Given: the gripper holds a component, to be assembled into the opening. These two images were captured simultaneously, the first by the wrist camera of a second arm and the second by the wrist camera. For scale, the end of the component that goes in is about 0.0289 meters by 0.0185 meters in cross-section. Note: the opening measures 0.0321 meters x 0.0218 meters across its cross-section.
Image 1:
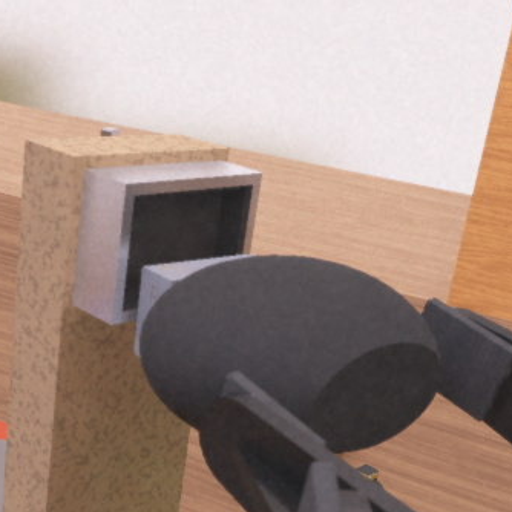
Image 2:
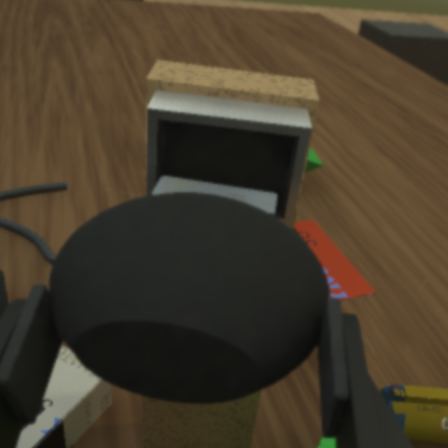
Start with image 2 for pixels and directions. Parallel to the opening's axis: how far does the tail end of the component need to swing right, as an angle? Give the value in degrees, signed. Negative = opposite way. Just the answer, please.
6
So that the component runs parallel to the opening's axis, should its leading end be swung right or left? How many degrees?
6° left
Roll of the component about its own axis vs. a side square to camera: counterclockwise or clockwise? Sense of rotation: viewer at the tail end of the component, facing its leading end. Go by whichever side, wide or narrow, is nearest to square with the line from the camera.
Counterclockwise
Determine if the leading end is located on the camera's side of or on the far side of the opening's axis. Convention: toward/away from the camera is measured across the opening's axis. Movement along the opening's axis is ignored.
Far side
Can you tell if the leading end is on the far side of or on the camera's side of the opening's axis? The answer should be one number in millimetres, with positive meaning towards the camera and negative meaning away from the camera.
-11.0
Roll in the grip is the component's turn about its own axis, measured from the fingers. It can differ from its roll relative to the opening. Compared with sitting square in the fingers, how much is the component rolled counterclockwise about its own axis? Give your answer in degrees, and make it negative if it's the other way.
-5
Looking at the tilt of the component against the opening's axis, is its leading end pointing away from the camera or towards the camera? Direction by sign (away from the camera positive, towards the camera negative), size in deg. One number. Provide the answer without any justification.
0
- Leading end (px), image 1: x=191, y=300
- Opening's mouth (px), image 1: x=189, y=245
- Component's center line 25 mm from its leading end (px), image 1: x=272, y=342
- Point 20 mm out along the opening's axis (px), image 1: x=261, y=274
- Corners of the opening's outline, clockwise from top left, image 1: x=137, y=200, x=249, y=189, x=235, y=285, x=126, y=306
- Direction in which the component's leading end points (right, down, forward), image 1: [-0.58, -0.34, 0.74]
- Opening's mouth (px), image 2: x=224, y=171
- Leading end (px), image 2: x=217, y=214
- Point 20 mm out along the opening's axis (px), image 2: x=219, y=213
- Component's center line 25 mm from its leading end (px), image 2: x=197, y=273
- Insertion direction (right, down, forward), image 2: [0.01, -0.54, 0.84]
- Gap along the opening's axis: 3.1 mm
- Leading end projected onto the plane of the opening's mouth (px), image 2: x=218, y=208
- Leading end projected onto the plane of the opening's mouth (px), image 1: x=181, y=295
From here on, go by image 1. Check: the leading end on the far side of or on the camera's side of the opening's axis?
Far side
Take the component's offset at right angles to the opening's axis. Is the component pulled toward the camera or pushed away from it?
pushed
